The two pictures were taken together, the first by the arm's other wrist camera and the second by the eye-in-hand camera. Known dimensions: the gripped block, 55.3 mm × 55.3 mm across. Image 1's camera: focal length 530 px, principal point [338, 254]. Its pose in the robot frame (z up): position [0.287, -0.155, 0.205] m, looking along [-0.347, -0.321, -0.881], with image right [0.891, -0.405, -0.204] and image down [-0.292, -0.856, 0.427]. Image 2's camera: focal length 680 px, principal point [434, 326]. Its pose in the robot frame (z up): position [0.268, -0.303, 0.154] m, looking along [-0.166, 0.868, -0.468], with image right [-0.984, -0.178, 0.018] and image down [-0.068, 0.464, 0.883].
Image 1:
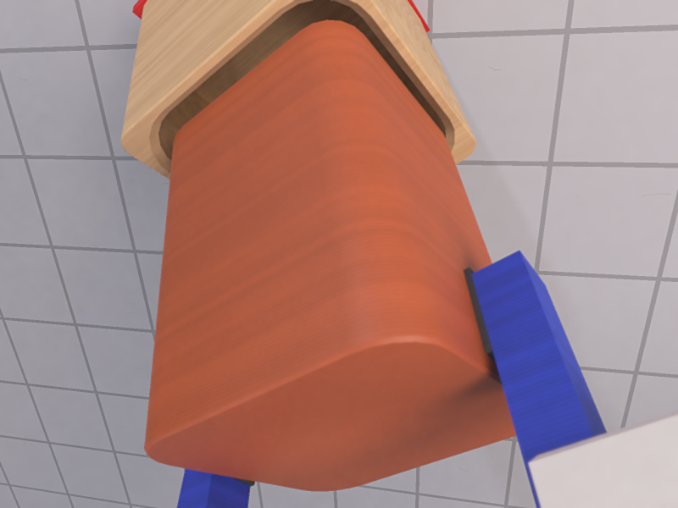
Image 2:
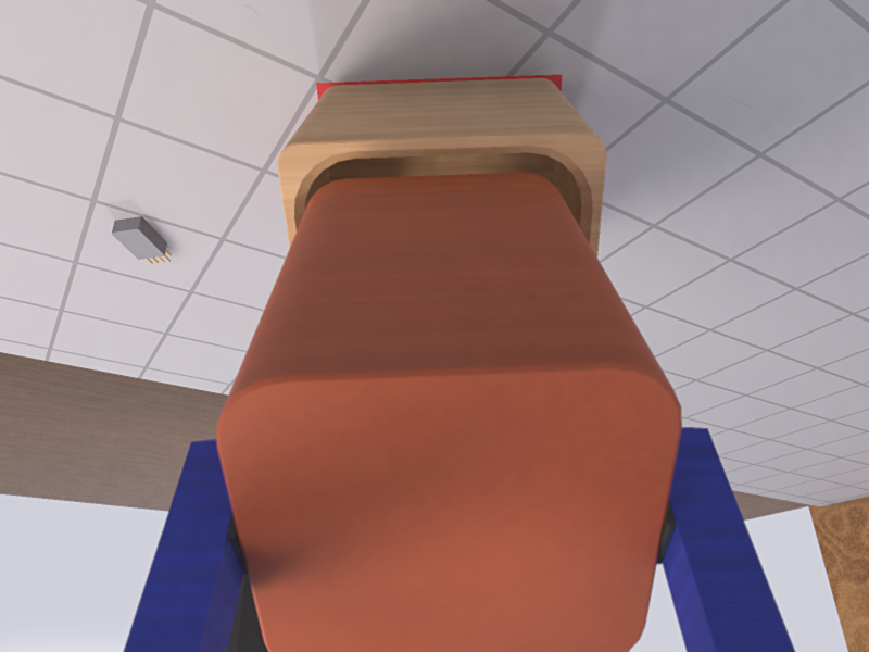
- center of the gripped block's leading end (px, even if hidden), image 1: [316, 149]
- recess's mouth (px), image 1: [309, 146]
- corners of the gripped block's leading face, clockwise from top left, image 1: [160, 145], [335, 3], [456, 152], [303, 243]
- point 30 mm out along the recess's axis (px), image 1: [323, 233]
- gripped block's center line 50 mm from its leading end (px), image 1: [340, 317]
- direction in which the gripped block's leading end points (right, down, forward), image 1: [-0.12, -0.79, 0.60]
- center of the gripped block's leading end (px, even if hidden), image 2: [437, 294]
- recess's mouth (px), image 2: [445, 288]
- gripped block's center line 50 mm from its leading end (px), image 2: [445, 432]
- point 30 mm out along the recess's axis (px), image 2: [447, 358]
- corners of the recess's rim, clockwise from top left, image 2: [296, 162], [587, 153], [568, 393], [328, 400]
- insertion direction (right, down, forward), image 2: [0.00, -0.49, 0.87]
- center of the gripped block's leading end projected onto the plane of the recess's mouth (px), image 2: [437, 289]
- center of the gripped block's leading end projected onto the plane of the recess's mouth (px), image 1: [314, 143]

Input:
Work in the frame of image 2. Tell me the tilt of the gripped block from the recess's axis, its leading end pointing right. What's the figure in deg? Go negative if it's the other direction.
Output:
-1

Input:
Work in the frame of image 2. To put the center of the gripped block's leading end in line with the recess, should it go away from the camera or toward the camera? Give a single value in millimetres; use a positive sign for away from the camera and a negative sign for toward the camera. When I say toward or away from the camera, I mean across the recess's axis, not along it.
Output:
-0.1

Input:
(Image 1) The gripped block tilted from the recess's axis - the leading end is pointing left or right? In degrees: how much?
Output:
right, 1°
